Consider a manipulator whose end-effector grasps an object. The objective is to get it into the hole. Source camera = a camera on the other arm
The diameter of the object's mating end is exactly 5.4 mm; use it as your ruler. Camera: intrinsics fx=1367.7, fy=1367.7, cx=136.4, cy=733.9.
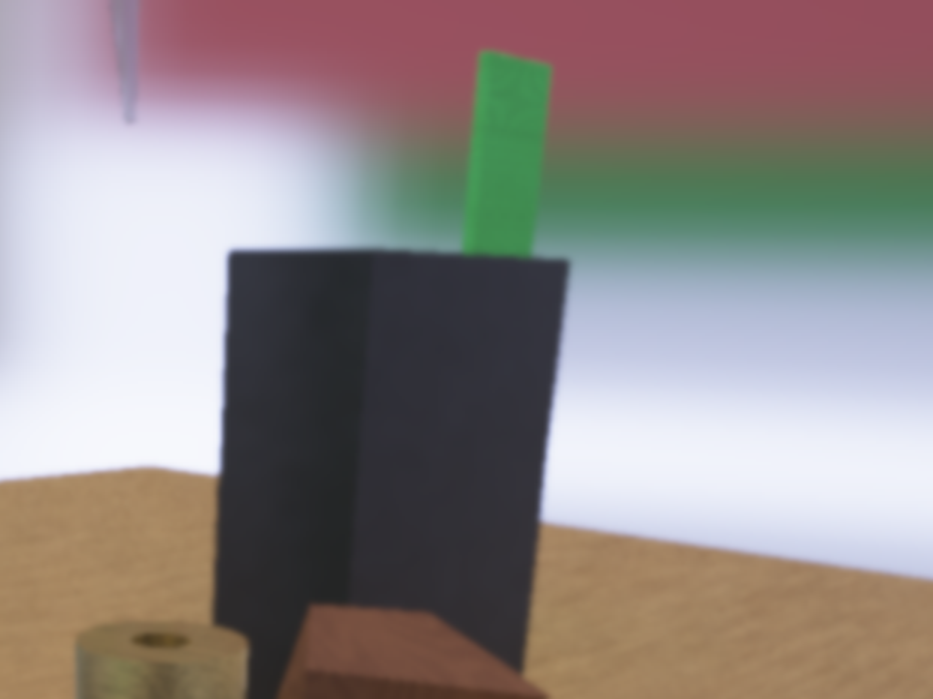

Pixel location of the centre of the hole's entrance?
[161, 640]
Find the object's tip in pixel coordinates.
[130, 122]
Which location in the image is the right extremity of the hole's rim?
[192, 641]
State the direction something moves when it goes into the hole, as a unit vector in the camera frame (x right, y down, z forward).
[-0.02, 0.95, 0.31]
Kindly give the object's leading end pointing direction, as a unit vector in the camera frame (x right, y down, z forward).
[0.06, 0.97, 0.25]
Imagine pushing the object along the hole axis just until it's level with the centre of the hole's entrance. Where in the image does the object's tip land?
[121, 646]
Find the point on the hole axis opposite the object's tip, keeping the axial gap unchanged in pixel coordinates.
[175, 127]
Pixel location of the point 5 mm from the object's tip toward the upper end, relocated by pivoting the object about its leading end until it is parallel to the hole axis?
[131, 58]
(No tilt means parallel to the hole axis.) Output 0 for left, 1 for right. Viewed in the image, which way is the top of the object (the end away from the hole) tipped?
0
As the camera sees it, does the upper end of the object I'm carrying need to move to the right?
Yes
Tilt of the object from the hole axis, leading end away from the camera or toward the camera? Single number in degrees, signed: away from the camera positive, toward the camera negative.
-4
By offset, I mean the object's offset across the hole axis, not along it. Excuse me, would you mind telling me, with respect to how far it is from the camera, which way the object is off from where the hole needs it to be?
Too near the camera
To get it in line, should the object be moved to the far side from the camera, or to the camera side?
To the far side from the camera, 2.8 mm.
